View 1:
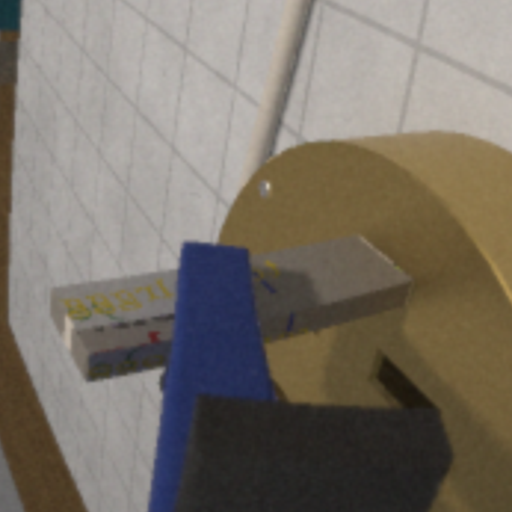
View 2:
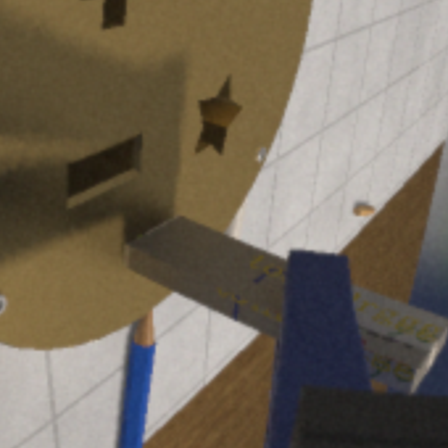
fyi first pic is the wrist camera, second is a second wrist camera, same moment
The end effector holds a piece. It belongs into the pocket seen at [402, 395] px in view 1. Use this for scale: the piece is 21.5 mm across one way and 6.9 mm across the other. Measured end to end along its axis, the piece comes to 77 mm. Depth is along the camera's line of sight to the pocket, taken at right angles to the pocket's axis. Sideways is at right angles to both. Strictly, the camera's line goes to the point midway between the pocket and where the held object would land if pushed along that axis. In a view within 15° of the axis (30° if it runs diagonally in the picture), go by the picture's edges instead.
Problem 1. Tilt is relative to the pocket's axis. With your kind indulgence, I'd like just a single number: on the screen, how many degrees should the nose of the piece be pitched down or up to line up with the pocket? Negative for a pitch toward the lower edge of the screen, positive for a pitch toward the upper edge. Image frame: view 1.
-2°
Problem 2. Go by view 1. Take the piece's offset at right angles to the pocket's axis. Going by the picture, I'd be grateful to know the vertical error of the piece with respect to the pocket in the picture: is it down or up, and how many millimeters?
Up, 31.0 mm
